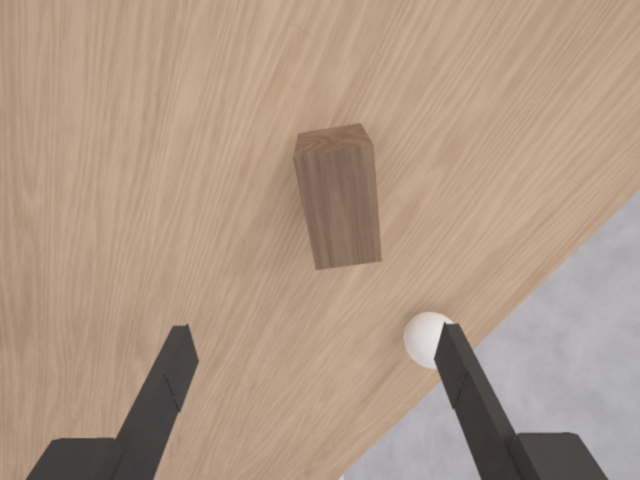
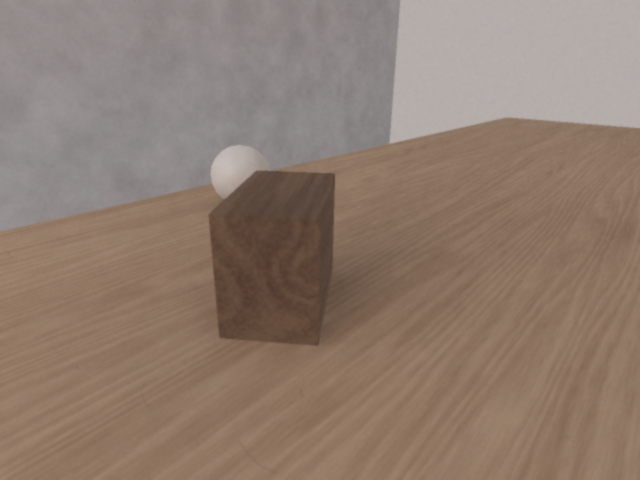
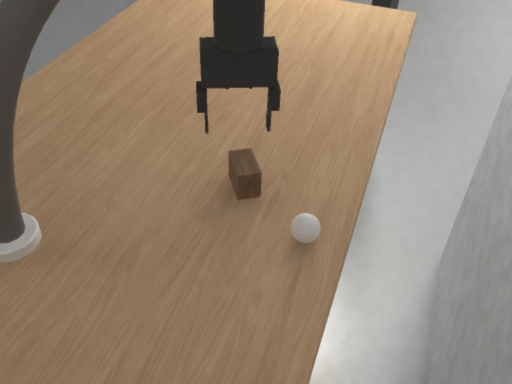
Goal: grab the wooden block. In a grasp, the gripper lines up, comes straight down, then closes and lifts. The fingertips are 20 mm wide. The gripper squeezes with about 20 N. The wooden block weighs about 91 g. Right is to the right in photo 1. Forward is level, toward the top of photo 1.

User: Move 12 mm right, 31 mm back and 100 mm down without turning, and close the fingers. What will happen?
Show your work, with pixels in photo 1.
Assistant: Open fingertips: [268, 258] and [400, 258]
Their height above the table: 29 mm
Way in: clear.
The fingers overlap it by 24 mm from their tips.
They meet a corner or a slope.
That's too steep for friction to hold.
Answer: It slips out as the fingers close.

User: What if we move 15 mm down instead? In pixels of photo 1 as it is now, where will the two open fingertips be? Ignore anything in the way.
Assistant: [205, 314] and [426, 313]

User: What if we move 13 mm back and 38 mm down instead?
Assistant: [224, 299] and [408, 298]

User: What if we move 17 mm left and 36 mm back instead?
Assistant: [170, 401] and [382, 398]

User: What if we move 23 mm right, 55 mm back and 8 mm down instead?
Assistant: [269, 408] and [458, 406]

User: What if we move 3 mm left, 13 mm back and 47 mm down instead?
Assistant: [222, 288] and [398, 287]

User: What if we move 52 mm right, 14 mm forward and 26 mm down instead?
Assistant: [331, 268] and [546, 267]

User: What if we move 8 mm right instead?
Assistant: [214, 342] and [458, 340]
